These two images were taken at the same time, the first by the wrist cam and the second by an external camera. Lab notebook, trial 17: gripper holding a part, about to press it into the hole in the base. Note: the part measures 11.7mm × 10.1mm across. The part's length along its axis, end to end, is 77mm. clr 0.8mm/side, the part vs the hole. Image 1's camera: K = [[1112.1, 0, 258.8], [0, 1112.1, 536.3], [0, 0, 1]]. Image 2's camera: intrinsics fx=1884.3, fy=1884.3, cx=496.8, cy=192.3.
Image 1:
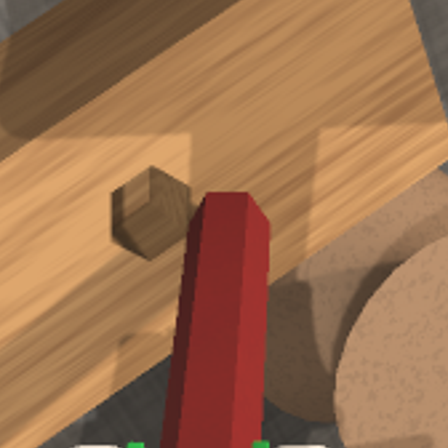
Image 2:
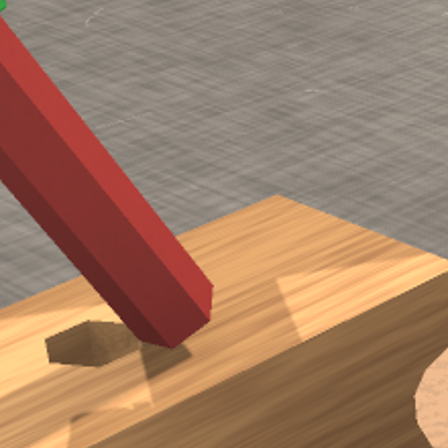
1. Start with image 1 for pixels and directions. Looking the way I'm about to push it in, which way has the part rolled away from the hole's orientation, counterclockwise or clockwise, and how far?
Clockwise, 20.5°.

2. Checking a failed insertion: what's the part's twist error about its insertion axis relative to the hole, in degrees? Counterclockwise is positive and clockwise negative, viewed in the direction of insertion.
-20.5°

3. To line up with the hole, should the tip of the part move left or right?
left

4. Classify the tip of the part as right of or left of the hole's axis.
right

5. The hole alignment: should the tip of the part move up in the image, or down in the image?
up

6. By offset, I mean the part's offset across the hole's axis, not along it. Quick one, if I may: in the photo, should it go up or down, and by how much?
Up, 2.0 mm

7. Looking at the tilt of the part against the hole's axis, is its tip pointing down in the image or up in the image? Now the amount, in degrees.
up, 13.7°

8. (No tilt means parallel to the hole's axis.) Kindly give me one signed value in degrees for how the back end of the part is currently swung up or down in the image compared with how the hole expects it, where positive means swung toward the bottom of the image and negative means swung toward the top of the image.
+13.7°

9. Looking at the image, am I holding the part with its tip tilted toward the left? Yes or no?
No
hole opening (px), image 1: (151, 214)
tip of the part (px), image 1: (229, 222)
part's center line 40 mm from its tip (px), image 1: (212, 416)
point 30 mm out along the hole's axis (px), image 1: (243, 292)
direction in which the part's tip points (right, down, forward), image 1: [0.03, -0.76, 0.65]
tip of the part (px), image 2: (177, 314)
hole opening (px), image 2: (93, 343)
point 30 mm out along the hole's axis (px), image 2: (65, 125)
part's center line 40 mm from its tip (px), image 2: (10, 111)
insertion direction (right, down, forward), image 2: [0.03, 0.92, 0.40]
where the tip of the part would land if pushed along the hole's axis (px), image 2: (179, 333)
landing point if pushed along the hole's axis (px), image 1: (221, 216)

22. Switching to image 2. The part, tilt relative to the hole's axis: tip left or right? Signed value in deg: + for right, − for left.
24.5
